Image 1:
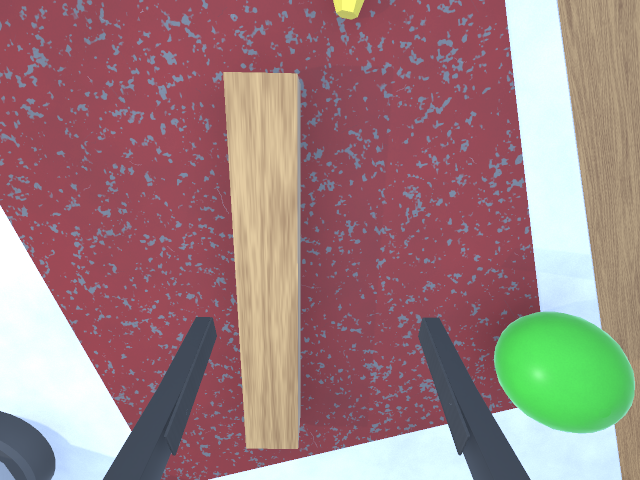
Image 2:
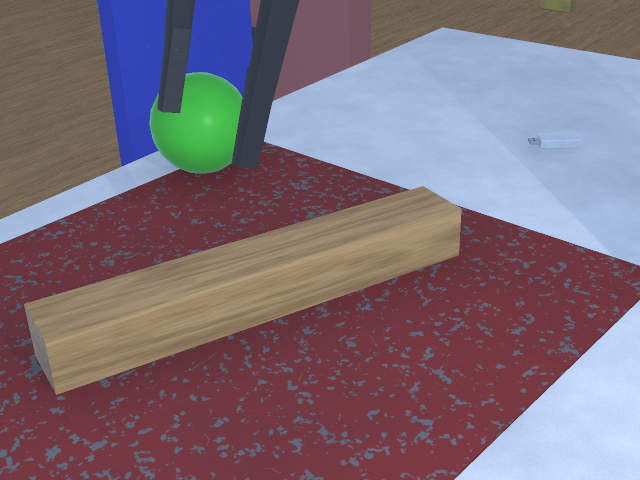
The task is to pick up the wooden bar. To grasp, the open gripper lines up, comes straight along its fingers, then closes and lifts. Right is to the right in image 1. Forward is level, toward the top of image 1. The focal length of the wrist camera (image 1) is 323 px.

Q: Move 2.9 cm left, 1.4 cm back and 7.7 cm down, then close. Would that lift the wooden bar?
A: Yes.

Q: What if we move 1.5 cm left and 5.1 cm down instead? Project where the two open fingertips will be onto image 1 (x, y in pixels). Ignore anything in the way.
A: [215, 276] and [363, 276]

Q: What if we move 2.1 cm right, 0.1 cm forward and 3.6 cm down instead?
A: [278, 285] and [439, 286]

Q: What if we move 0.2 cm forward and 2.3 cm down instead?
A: [230, 296] and [405, 296]

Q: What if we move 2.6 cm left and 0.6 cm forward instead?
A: [145, 313] and [353, 314]
